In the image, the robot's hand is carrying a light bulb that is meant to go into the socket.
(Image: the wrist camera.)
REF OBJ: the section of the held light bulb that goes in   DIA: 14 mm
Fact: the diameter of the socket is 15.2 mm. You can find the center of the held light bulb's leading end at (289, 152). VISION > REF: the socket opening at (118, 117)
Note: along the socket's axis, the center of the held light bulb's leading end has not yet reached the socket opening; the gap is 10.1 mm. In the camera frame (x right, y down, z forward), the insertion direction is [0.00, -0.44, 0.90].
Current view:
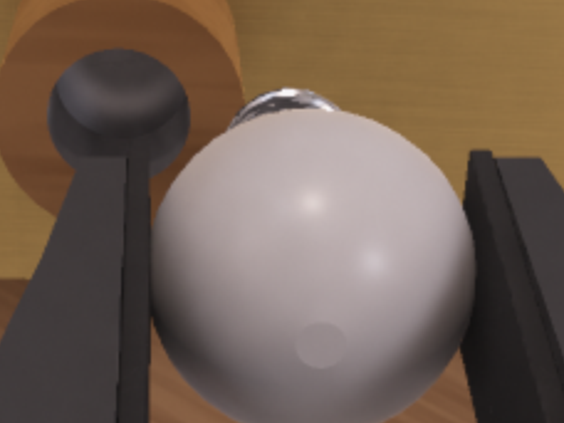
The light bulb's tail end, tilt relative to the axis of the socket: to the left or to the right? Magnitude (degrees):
1 deg left
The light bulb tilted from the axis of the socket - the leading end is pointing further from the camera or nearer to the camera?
further
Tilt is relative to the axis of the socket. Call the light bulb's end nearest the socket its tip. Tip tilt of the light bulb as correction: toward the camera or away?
As correction, the tip should be tilted 2° toward the camera.
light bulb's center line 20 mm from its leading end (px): (301, 226)
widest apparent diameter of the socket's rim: 144 px
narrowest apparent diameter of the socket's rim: 135 px
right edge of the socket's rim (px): (190, 113)
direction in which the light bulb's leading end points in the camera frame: [0.01, -0.41, 0.91]
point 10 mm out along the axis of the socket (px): (116, 152)
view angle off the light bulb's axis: 20 deg
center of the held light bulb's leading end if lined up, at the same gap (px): (116, 152)
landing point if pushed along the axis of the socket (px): (283, 117)
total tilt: 2 deg
